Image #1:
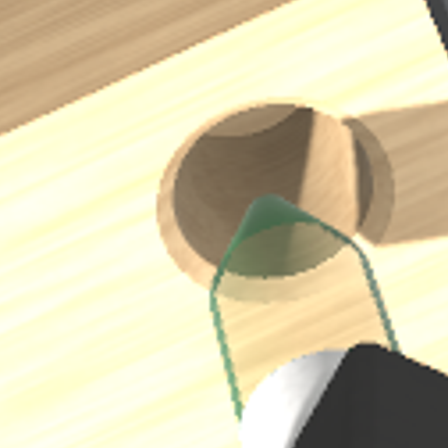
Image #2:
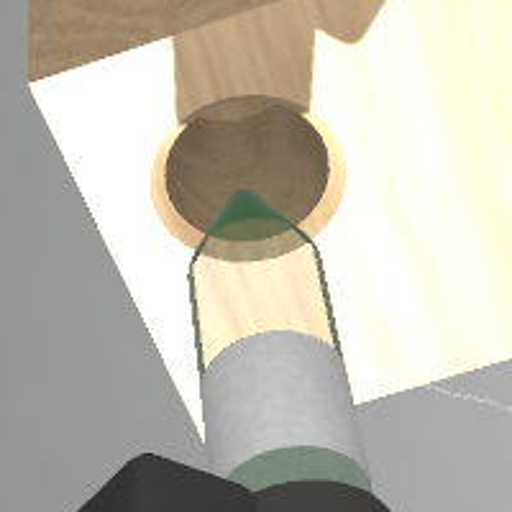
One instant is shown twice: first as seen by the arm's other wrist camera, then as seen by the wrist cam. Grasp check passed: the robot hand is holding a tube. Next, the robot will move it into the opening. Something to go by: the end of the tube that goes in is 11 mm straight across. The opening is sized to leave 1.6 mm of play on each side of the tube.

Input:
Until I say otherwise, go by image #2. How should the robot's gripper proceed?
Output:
It's lined up and straight, so push it straight in.

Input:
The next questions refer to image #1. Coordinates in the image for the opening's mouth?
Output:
(277,204)

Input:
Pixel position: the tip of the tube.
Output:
(268,211)

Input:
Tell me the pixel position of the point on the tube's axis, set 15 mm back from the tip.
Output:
(306,341)

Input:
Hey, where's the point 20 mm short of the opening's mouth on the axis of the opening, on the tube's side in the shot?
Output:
(329,378)

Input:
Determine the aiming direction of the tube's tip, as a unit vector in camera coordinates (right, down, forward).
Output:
[-0.24, -0.66, 0.71]

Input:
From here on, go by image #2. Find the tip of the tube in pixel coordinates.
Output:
(243,202)

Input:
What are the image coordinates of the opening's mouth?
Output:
(249,182)

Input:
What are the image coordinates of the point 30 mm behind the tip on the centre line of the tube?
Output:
(284,452)

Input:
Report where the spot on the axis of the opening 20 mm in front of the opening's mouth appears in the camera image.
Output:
(275,335)

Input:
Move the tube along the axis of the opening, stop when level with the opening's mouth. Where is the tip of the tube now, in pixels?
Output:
(241,191)

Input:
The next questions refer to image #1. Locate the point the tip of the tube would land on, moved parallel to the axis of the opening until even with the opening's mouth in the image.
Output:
(264,198)
